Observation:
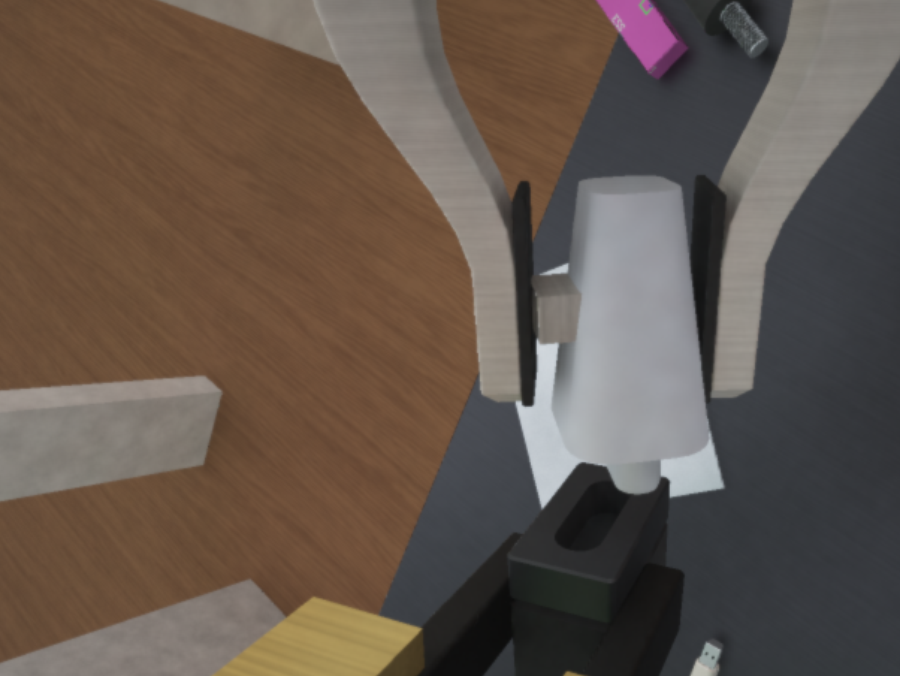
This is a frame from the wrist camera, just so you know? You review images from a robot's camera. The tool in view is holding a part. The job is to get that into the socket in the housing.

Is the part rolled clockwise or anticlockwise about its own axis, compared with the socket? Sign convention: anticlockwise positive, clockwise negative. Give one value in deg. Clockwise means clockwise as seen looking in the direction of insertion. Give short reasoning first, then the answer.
Across its tip, its midline runs from (605, 462) to (645, 458)
Matched to the socket, that would run from (605, 457) to (644, 463)
So it's rolled about 32° anticlockwise
Answer: +32
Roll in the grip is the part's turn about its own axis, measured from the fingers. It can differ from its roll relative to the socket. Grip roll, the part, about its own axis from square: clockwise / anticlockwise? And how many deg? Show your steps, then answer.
Across its tip, its midline runs from (605, 462) to (645, 458)
Square in the fingers, that would run from (604, 460) to (645, 460)
So it's rolled about 10° anticlockwise
Answer: anticlockwise, 10°
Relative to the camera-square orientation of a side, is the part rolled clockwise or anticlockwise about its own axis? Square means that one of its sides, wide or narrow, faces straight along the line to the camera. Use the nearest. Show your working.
Across its tip, its midline runs from (605, 462) to (645, 458)
Square to the camera, that would run from (604, 460) to (645, 460)
So it's rolled about 14° anticlockwise
Answer: anticlockwise
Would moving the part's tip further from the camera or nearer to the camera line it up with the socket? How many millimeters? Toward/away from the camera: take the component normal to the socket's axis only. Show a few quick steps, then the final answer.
Tip at (625, 460), socket at (594, 513)
Gap along the axis ≈ 11.9 mm
Pushed straight in, it lands at (623, 529)
Its miss has a component of 15.5 px nearer to the camera
Scale that way ≈ 3.66 px/mm
Offset = 15.5 / 3.66 = 4.2 mm
Answer: further, 4.2 mm
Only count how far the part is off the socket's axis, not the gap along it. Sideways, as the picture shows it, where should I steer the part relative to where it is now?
Further left
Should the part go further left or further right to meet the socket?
left
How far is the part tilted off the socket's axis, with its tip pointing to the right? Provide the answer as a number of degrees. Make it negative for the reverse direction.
+1
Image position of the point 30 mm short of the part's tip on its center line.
(627, 249)
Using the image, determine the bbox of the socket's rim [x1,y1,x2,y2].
[555, 480, 631, 551]
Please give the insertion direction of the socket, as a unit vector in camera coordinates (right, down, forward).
[0.03, 0.89, 0.46]
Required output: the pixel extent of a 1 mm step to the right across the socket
6.4
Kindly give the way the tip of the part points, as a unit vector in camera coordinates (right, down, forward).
[0.04, 0.89, 0.46]
